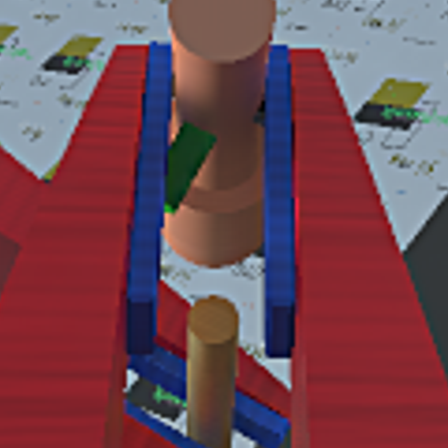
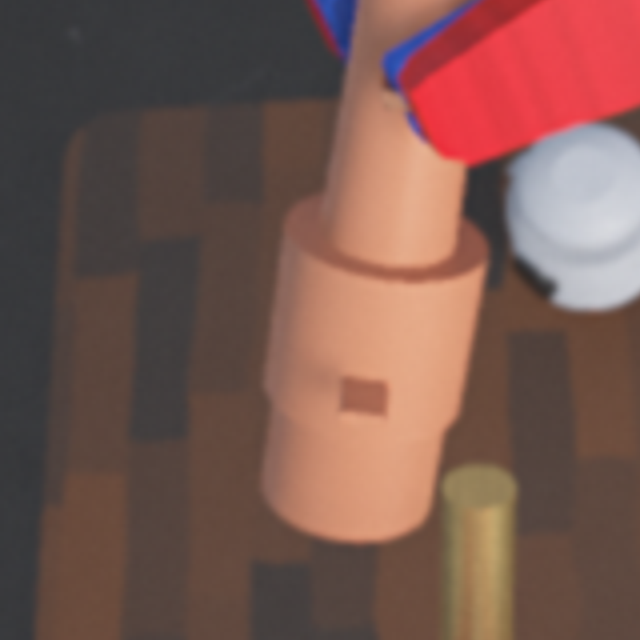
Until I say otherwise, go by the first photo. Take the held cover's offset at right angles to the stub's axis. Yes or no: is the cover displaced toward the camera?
No

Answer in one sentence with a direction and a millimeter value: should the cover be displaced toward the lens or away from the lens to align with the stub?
It should be displaced 11.4 mm toward the lens.

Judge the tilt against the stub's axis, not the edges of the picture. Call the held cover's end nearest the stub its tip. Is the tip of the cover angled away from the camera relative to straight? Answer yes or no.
yes

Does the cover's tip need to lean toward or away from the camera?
It needs to lean toward the camera.

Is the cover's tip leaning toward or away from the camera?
It's leaning away from the camera.
